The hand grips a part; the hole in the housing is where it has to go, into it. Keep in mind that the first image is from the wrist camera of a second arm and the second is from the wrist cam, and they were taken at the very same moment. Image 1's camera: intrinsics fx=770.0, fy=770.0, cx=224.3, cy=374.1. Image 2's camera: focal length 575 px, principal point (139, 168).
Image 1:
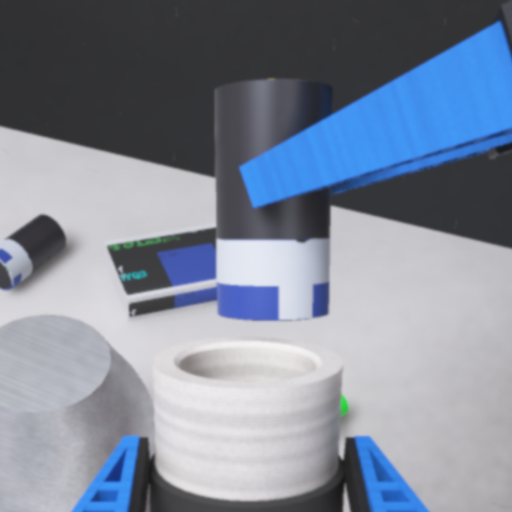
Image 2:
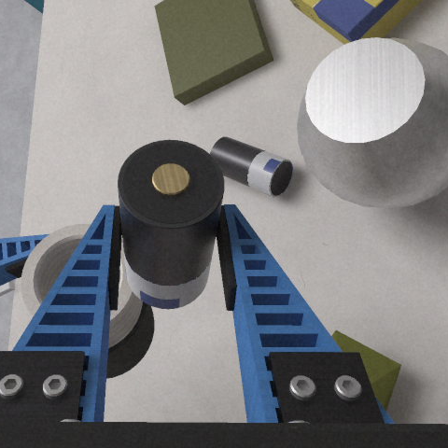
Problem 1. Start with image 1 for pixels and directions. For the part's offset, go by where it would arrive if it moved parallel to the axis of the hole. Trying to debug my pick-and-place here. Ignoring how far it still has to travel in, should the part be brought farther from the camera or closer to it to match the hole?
Closer
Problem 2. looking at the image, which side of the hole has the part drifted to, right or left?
right
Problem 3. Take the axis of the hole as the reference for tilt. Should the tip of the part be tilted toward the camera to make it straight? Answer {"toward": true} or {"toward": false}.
{"toward": false}
